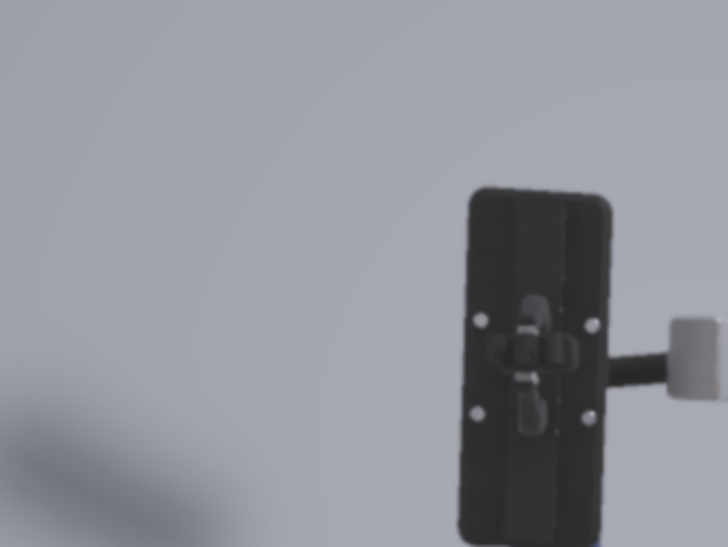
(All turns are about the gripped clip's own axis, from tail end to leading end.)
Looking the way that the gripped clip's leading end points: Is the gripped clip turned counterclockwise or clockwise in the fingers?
Clockwise
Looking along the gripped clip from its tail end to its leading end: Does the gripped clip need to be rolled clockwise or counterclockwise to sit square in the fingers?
Counterclockwise
